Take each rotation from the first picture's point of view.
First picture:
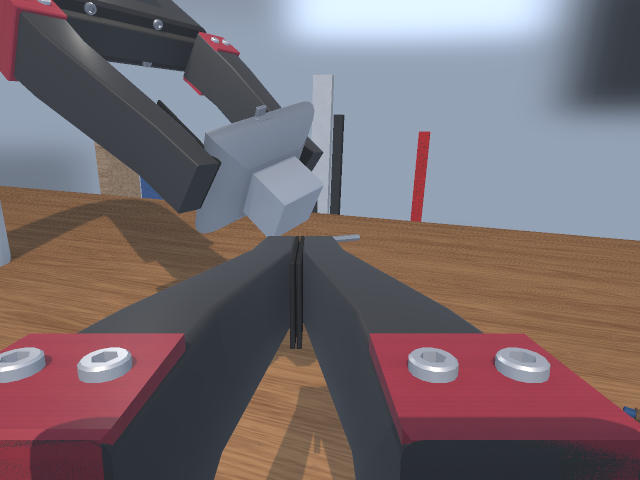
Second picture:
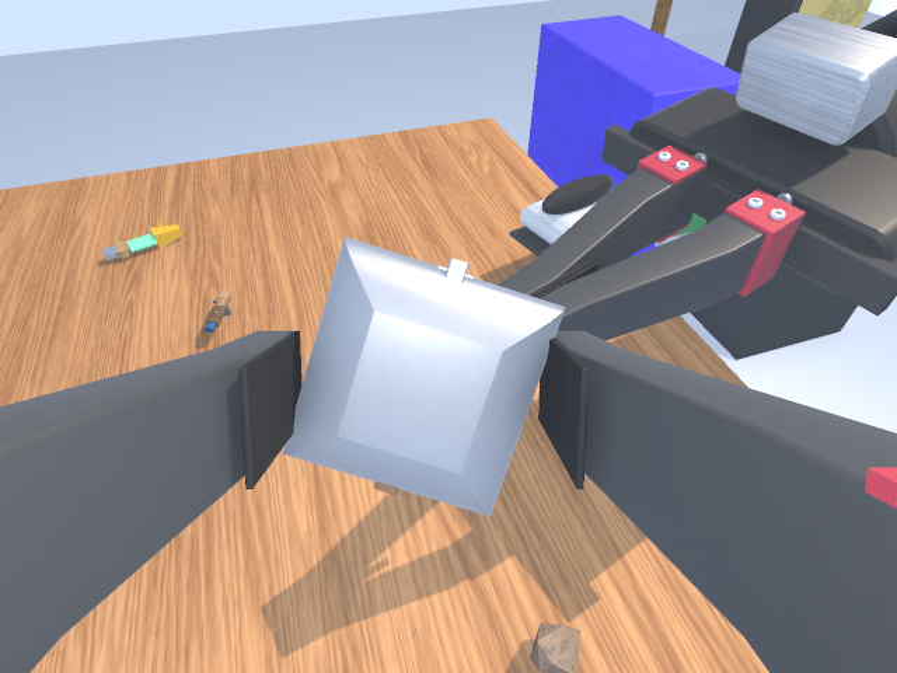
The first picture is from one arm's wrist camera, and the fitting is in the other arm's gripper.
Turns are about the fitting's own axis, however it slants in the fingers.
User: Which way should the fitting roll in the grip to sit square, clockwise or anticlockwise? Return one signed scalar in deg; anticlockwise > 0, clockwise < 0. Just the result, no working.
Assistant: -17.6
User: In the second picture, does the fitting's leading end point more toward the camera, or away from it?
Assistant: Away
